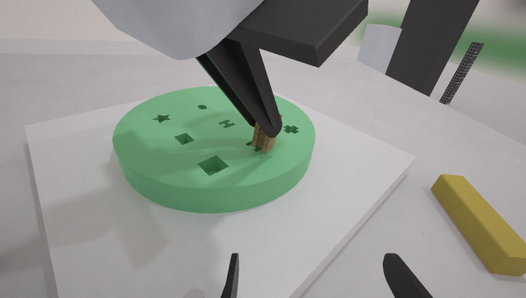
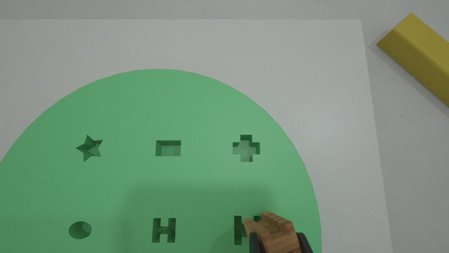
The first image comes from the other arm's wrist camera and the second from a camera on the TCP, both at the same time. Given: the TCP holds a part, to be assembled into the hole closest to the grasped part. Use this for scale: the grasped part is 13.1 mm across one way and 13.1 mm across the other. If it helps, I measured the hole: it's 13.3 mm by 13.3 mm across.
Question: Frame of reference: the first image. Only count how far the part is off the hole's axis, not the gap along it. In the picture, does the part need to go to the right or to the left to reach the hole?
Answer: It needs to go to the left.

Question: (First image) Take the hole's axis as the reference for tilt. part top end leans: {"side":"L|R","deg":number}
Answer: {"side":"R","deg":6}

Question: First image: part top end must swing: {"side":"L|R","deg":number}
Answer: {"side":"L","deg":6}

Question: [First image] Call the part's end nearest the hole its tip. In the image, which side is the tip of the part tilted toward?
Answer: Left

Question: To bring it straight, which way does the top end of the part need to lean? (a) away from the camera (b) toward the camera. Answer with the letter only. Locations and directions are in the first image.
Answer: a

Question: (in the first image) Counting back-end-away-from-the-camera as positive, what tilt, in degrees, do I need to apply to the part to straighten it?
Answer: 7 degrees

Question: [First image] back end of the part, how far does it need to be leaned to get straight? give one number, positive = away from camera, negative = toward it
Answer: +7°

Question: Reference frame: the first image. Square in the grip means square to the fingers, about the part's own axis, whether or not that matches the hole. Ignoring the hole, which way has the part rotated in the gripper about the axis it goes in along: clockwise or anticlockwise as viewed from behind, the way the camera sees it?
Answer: anticlockwise

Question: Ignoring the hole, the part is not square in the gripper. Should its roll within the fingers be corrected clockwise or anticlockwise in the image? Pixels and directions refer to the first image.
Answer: Clockwise

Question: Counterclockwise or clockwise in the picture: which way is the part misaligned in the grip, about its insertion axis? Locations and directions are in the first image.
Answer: counterclockwise

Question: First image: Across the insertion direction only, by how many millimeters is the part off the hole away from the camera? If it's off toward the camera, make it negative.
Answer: -2.9 mm

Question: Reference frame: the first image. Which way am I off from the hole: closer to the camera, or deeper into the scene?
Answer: Closer to the camera.

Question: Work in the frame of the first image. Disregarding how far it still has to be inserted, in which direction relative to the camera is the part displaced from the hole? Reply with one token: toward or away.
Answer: toward

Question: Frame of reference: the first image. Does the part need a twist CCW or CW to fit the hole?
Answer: It needs an 18° twist CW.
